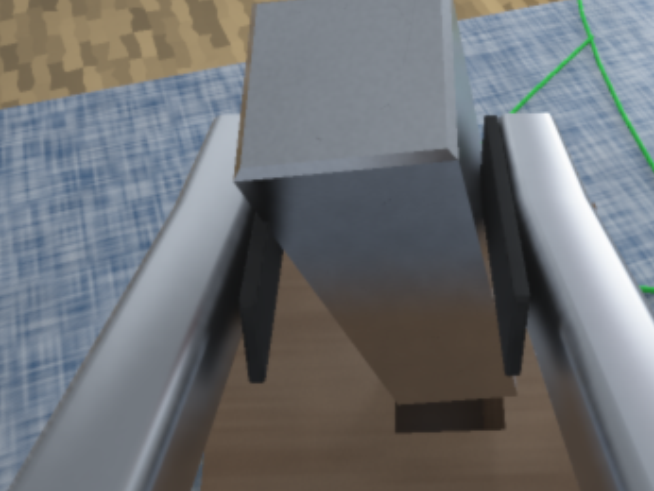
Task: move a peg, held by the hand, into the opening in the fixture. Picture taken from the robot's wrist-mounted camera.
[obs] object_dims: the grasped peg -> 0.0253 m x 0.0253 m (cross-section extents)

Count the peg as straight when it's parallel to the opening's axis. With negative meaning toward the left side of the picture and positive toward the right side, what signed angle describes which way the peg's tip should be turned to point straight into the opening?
-11°
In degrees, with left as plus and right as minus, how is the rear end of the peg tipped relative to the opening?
+11°
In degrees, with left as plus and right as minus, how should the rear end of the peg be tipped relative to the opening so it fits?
-11°
